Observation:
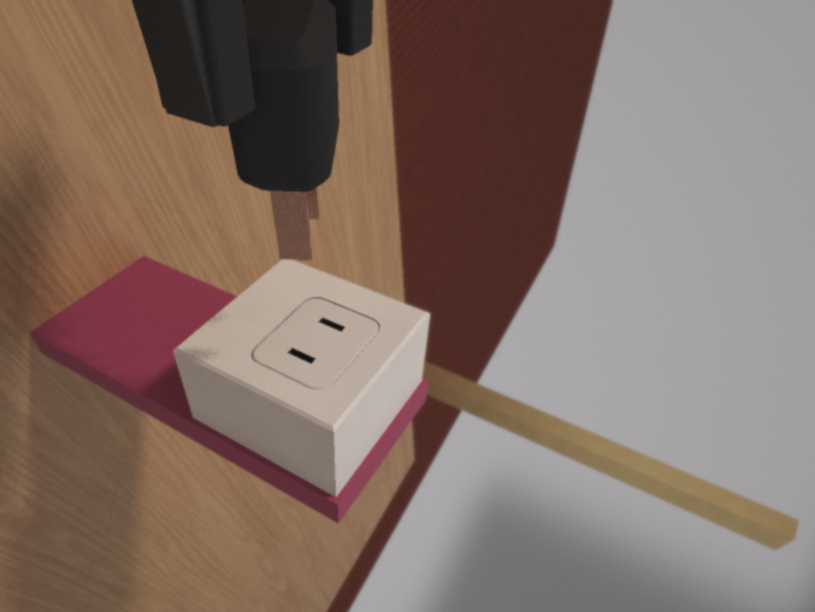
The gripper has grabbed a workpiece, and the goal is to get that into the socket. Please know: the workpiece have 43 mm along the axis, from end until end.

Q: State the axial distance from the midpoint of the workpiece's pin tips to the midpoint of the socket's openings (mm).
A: 28
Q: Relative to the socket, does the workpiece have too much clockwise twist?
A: No.
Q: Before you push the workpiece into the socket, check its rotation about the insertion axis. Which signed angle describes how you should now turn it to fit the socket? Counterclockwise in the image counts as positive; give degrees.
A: -28°
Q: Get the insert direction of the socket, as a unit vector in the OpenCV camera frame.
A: [0.00, 0.70, 0.71]
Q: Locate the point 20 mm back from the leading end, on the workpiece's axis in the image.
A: (291, 150)
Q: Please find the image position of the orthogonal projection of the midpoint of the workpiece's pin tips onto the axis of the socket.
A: (311, 241)
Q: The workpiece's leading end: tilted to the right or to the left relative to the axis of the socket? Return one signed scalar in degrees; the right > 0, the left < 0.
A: 1
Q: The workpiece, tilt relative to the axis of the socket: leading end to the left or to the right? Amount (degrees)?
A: 1° right
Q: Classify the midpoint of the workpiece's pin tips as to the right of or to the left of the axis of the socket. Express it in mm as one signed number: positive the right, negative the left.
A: -2
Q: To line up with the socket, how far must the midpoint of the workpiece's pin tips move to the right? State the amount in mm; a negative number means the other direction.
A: 2
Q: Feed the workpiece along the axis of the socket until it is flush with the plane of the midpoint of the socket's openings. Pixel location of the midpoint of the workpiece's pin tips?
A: (307, 335)
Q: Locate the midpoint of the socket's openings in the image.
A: (317, 339)
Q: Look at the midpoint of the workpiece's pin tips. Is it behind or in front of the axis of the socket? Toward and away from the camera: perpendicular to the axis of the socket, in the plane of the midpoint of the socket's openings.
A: Behind
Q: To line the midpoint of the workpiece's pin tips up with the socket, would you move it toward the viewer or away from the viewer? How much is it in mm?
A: 2 mm toward
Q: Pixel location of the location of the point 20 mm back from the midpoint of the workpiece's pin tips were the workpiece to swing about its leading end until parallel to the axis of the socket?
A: (293, 143)
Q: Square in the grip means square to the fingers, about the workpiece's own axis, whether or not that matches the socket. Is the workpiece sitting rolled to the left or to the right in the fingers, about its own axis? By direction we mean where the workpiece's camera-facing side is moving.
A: Right
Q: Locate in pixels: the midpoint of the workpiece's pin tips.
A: (300, 237)
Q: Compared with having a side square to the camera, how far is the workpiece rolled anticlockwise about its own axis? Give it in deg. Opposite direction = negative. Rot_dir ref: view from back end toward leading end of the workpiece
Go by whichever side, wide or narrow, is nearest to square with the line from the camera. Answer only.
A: -11
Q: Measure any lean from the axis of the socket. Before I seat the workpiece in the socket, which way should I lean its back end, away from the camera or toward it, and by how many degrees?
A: Away from the camera, by 7 degrees.
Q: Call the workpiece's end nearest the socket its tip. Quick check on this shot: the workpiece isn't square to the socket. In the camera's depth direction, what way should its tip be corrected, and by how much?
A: Toward the camera, 7°
